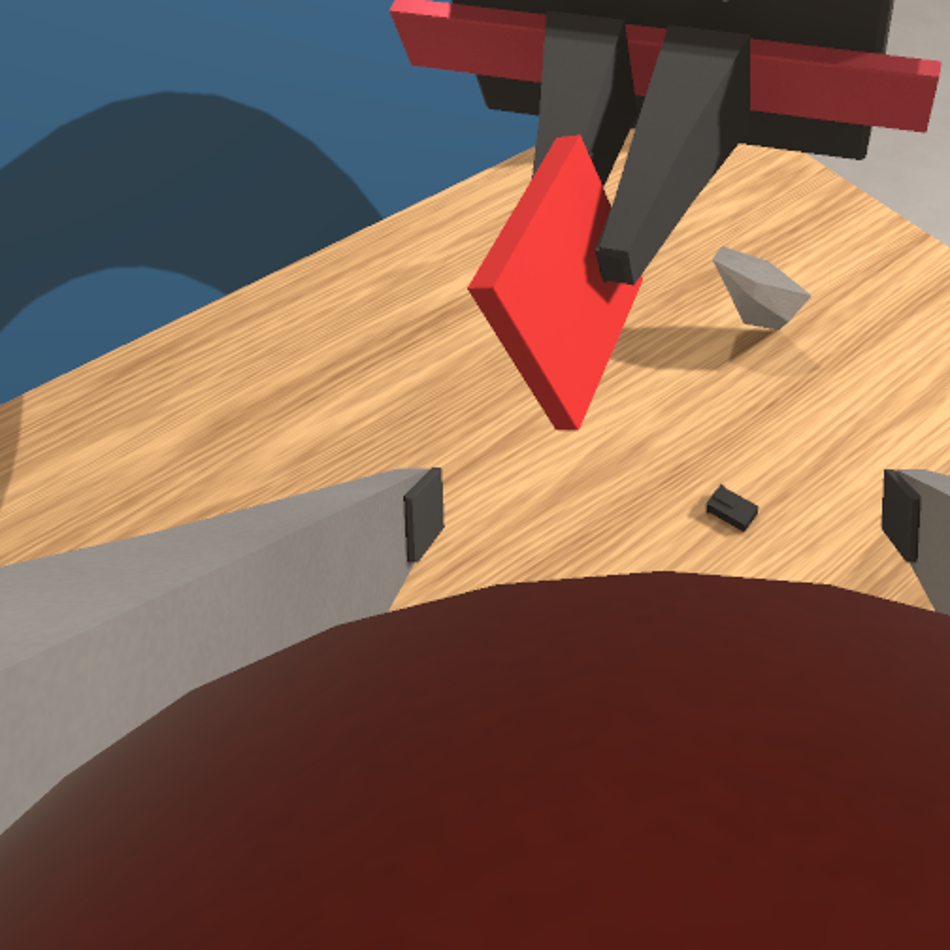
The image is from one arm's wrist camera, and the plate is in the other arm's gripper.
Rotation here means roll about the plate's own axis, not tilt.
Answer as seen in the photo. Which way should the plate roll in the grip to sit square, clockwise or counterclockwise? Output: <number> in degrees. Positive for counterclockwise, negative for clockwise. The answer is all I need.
-17
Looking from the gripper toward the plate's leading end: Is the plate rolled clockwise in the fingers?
Yes
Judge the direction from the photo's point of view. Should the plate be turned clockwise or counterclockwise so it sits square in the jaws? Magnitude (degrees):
17 degrees clockwise
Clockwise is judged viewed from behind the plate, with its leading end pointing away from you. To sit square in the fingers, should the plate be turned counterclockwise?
Yes
